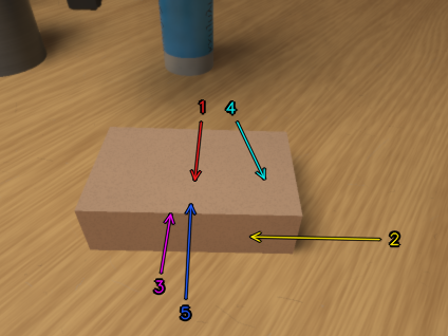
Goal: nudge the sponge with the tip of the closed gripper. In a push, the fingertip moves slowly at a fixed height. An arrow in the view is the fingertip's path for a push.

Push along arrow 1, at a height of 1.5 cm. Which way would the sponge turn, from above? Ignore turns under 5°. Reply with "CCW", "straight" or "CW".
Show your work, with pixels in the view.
The push goes from (201, 122) to (194, 179).
In the view, it goes mostly down.
The center of mass is at (195, 186).
The push's line passes through the center of mass.
Pushing down, through the center of mass, slides it with almost no turn.
Answer: straight
